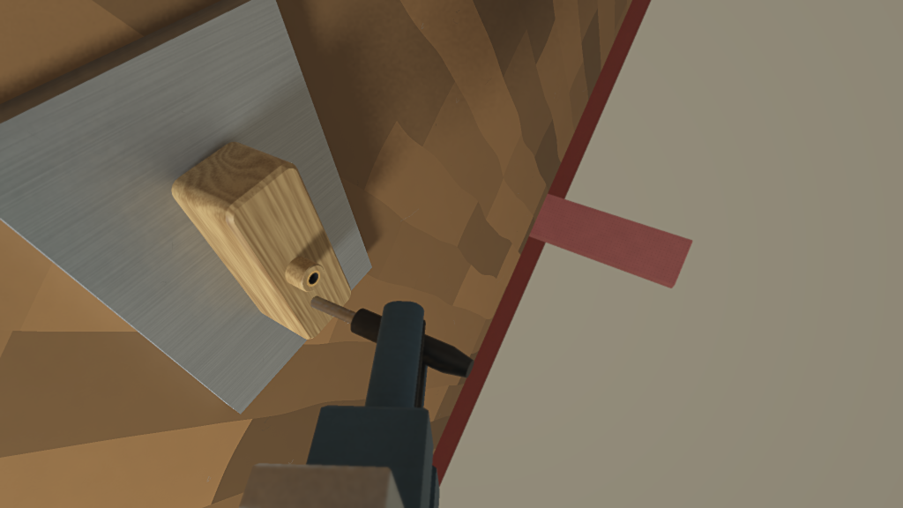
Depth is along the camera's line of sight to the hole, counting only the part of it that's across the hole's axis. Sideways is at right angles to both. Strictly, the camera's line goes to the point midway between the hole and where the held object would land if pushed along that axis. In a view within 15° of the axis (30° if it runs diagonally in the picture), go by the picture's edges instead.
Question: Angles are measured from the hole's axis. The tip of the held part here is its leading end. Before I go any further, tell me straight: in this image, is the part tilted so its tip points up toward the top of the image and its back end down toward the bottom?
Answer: No
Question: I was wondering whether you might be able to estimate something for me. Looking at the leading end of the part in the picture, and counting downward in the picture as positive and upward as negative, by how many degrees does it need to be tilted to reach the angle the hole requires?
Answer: -4.1°
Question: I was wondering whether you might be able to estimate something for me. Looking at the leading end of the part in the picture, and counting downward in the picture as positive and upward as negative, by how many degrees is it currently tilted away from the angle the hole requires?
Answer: +4.1°
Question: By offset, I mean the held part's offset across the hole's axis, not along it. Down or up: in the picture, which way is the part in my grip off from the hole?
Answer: down
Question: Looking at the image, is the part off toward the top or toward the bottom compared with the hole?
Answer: It's off toward the bottom of the image.
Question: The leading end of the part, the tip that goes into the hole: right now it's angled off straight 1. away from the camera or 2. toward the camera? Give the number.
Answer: 2
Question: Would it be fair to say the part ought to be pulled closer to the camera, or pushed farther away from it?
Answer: pushed
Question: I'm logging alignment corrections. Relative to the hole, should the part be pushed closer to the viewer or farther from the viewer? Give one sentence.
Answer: It should be pushed farther from the viewer.
